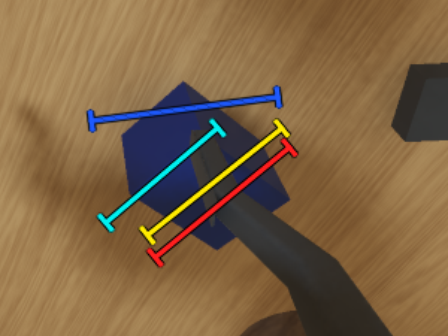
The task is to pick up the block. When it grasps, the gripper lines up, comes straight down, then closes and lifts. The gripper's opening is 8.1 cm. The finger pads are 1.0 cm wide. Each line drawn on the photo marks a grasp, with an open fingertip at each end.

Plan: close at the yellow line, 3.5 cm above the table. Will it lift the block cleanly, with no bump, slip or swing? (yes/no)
yes
